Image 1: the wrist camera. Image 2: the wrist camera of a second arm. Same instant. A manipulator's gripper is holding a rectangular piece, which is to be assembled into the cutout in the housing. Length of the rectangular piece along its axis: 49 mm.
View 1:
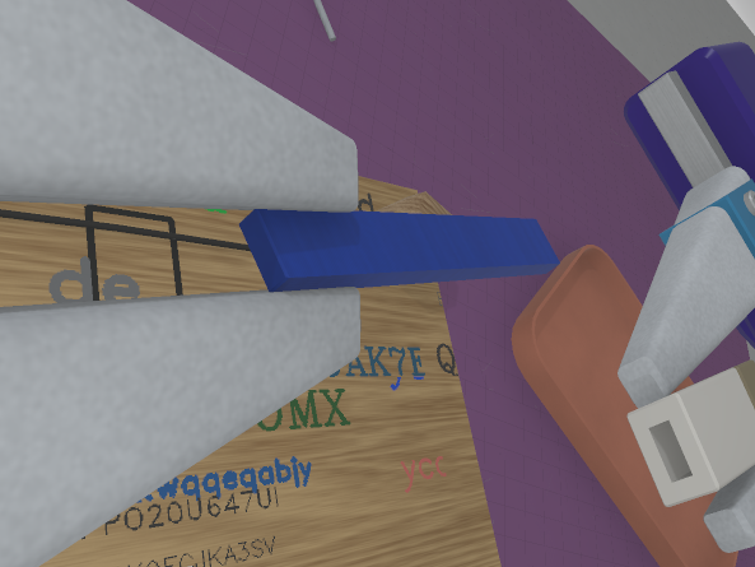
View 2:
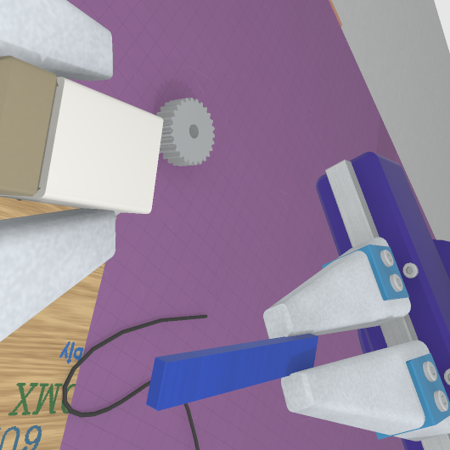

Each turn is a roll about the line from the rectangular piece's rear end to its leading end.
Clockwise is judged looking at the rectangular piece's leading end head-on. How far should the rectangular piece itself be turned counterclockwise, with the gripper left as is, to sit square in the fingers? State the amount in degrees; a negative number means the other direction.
32

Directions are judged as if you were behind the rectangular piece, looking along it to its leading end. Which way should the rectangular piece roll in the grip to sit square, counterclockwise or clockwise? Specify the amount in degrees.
clockwise, 32°

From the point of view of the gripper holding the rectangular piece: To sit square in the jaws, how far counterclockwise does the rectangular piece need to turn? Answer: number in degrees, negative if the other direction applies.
-32

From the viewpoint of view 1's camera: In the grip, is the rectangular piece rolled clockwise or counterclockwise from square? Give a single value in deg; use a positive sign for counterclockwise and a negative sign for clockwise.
32
